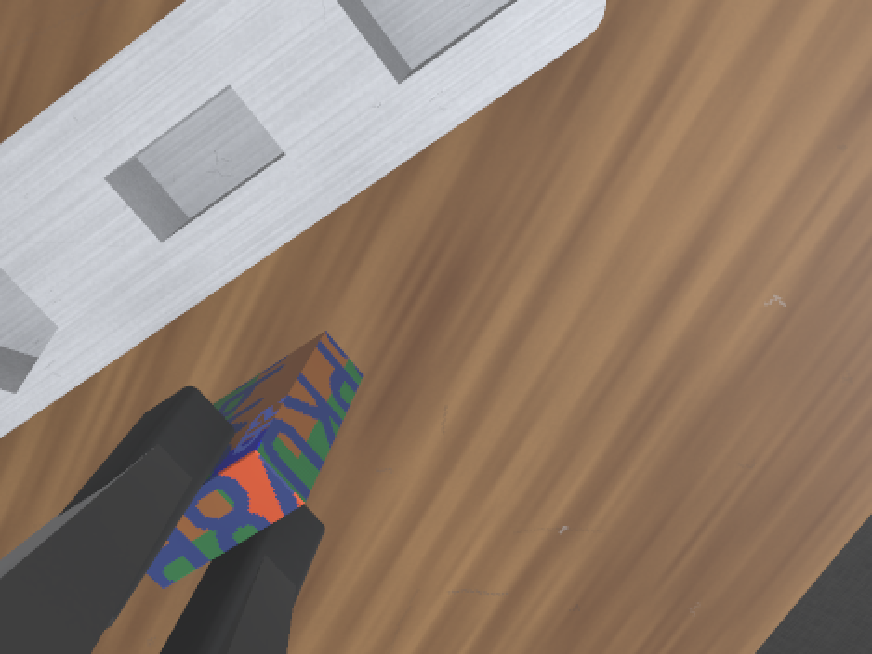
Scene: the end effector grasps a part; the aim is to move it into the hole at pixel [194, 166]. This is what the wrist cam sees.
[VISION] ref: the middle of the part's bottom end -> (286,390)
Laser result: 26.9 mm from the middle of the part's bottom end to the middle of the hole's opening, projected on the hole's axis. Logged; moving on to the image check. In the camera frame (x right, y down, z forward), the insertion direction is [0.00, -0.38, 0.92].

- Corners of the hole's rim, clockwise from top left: (103,177), (229,84), (286,154), (161,242)
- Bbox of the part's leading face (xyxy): [209, 329, 364, 447]
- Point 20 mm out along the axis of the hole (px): (145,202)
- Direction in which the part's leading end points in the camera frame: [0.00, -0.38, 0.93]
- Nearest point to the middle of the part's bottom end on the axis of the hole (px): (125,217)
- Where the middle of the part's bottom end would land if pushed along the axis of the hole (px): (328,318)

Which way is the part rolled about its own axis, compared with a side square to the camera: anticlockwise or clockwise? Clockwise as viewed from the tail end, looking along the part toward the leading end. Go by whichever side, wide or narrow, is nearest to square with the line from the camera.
Clockwise

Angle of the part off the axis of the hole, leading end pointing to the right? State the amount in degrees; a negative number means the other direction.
0

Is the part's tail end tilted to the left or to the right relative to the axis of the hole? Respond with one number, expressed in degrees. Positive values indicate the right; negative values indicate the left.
0

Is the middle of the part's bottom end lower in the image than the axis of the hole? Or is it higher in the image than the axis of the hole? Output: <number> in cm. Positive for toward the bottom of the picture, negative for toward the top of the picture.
2.8
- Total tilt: 0 deg
